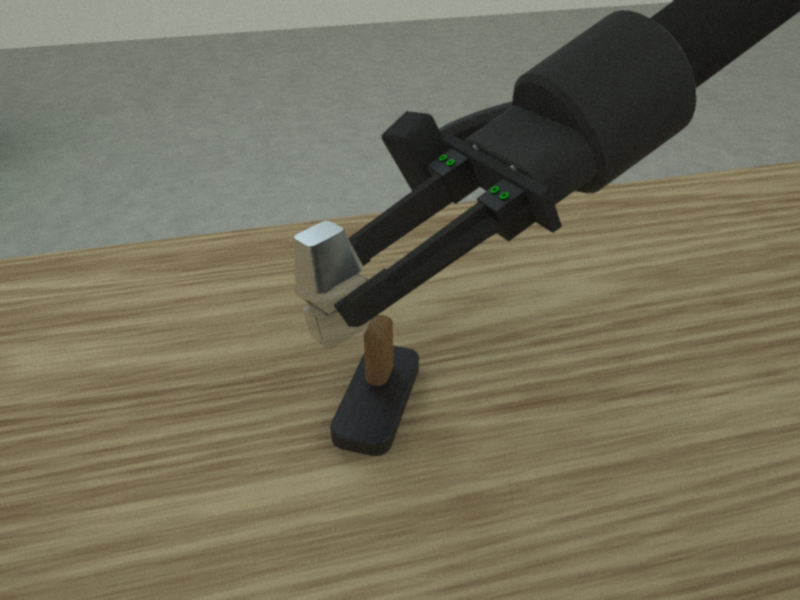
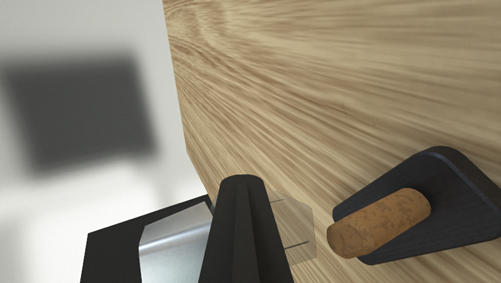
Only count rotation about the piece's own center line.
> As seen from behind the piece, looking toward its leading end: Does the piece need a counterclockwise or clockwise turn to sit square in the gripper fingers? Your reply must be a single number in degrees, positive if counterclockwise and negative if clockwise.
-13.9
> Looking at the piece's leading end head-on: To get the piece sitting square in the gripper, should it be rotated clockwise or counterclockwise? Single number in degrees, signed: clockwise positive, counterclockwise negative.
-13.9
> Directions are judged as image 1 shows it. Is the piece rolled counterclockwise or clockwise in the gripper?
Counterclockwise
